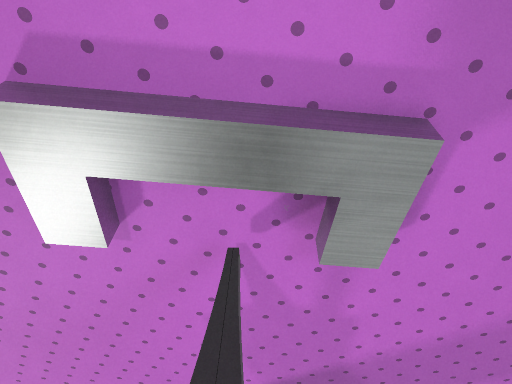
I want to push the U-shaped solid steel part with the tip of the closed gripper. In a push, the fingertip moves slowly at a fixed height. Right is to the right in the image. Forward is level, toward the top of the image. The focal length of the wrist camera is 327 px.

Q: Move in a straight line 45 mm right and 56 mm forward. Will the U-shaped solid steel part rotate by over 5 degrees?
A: Yes.

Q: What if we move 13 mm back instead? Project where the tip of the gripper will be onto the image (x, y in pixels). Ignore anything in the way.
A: [235, 270]

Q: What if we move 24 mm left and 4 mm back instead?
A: [184, 256]
